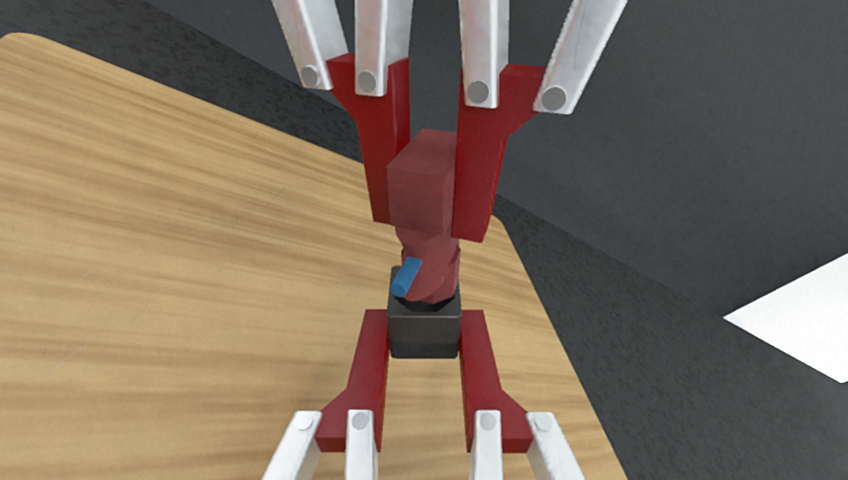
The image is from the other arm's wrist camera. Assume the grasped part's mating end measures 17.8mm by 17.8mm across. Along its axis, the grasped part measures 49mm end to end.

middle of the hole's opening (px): (424, 288)
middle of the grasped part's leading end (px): (430, 284)
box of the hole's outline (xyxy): [395, 269, 452, 310]
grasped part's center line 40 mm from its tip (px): (432, 179)
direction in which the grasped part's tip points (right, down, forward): [0.00, 0.80, 0.60]
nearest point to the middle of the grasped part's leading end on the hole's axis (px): (424, 286)
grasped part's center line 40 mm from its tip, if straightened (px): (432, 181)
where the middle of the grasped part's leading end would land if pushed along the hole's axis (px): (430, 286)
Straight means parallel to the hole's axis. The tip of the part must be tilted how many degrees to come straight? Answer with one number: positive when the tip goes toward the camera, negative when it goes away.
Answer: -2°
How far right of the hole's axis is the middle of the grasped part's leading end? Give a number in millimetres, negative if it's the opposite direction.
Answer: 2
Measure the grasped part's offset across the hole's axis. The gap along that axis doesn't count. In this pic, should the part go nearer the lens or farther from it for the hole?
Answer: Nearer
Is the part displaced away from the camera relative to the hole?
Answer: Yes
